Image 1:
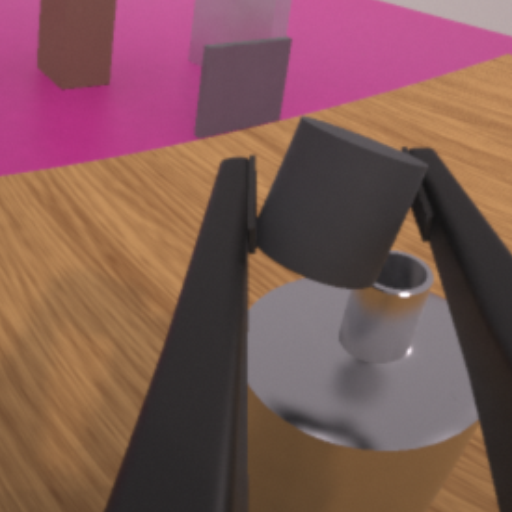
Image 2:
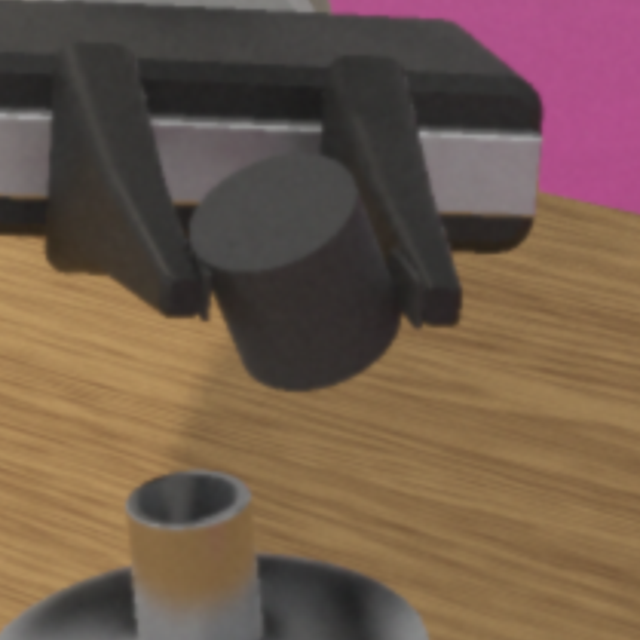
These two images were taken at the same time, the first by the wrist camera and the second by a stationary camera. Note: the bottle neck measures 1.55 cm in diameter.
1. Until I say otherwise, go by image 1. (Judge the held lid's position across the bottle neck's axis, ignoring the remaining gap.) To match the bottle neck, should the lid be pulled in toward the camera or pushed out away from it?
Pushed out
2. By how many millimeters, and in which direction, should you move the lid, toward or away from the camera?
20.1 mm away from the camera
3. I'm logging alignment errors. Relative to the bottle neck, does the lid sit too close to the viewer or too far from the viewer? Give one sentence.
It sits too close to the viewer.
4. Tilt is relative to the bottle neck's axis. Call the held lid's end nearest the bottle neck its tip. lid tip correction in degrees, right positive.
10.3
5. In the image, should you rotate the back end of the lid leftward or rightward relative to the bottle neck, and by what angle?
Leftward, 10.3°
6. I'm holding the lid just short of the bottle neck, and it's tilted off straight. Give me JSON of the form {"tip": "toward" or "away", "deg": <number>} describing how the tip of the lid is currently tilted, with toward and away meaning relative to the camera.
{"tip": "toward", "deg": 18.9}
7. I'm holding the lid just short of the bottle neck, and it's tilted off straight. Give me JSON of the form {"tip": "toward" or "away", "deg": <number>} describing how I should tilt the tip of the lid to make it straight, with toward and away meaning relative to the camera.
{"tip": "away", "deg": 18.9}
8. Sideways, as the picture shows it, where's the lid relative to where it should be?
Too far left
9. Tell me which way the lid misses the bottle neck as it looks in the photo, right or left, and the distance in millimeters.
Left, 14.7 millimeters
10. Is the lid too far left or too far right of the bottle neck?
left
